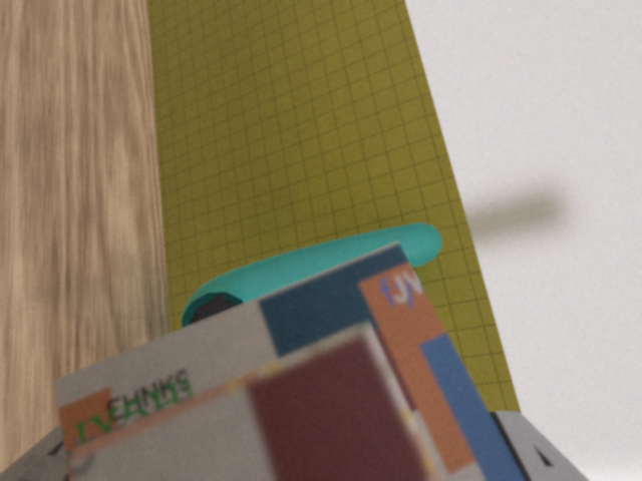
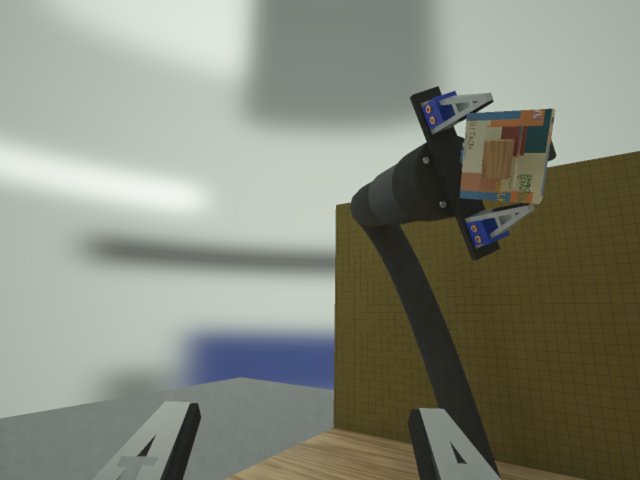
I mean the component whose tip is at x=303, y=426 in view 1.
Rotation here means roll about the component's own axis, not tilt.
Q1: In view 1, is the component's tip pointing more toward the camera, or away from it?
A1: Away
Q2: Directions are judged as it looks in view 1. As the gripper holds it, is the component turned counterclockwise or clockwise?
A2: Counterclockwise
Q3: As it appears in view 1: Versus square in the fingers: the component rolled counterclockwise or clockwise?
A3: Counterclockwise
